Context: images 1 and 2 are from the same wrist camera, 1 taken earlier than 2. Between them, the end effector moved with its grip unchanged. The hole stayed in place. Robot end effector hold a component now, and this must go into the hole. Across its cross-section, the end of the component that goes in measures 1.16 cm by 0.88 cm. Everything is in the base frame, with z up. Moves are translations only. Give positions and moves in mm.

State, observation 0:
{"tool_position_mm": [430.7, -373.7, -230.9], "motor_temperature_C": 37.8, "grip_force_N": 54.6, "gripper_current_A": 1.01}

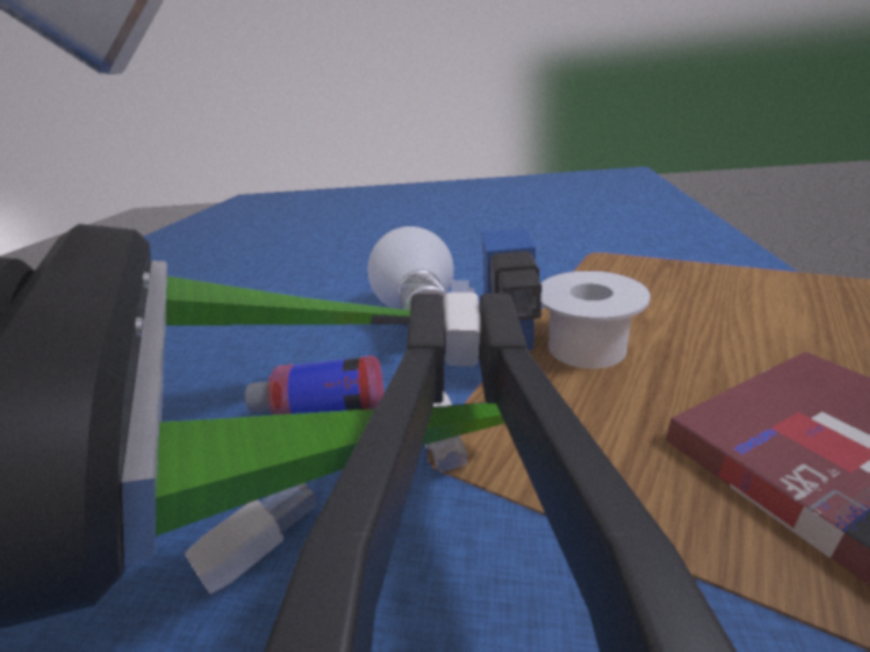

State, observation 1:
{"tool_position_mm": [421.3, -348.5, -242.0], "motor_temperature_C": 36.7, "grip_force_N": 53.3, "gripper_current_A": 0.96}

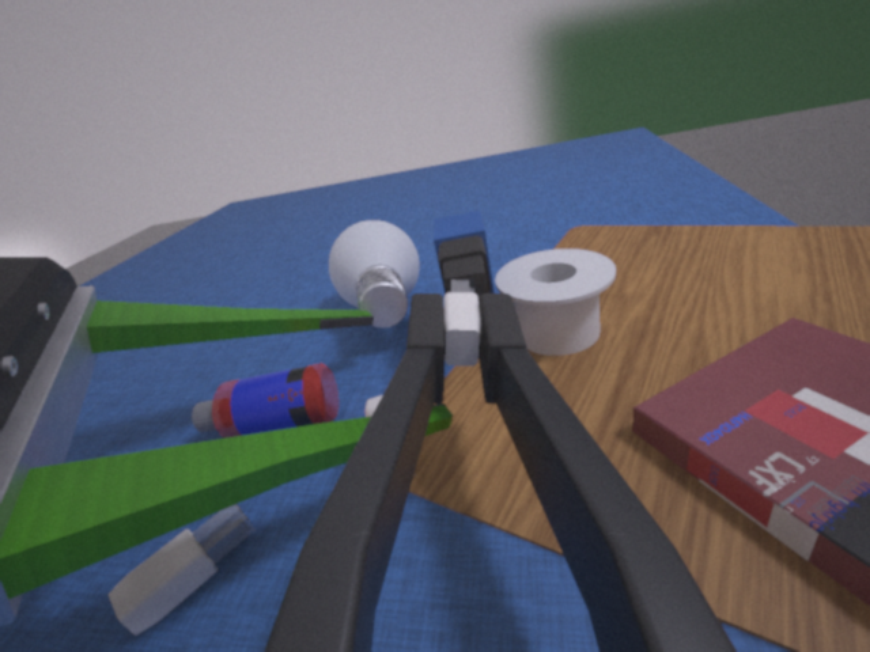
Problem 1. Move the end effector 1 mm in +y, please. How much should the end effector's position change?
[0.0, 1.0, 0.0]
